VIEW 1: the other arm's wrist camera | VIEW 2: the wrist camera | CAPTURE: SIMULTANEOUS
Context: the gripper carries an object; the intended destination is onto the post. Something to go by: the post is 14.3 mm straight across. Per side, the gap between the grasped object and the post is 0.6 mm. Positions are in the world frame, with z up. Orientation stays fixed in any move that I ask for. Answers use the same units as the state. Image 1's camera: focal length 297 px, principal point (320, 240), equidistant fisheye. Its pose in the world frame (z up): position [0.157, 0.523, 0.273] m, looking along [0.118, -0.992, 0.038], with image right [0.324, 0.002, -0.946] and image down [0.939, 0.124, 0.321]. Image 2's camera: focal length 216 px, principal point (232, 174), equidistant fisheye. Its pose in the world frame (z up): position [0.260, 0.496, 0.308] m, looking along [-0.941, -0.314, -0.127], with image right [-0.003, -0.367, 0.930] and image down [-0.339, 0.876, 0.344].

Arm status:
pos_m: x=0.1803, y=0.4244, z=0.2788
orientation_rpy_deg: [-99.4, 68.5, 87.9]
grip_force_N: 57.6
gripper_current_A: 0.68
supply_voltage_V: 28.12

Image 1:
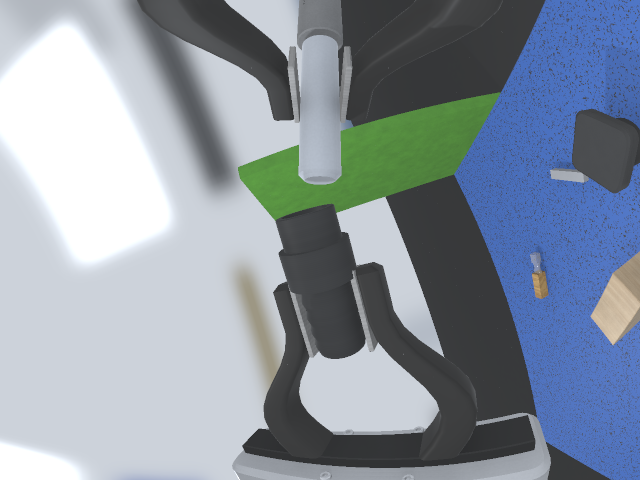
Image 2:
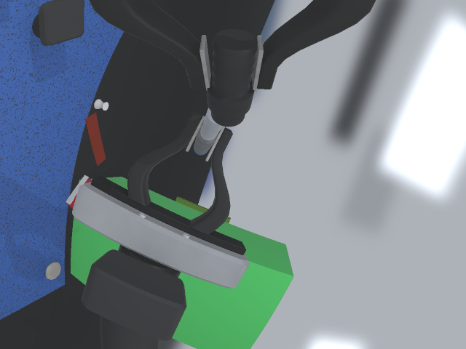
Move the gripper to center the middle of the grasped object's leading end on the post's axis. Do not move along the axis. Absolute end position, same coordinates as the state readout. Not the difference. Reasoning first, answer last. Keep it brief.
Now at x=0.1803, y=0.4244, z=0.2788
Move by x=0.0020, y=-0.0019, z=-0.0046
x: 0.1803 + 0.0020 = 0.1823
y: 0.4244 - 0.0019 = 0.4225
z: 0.2788 - 0.0046 = 0.2742
So: x=0.1823, y=0.4225, z=0.2742
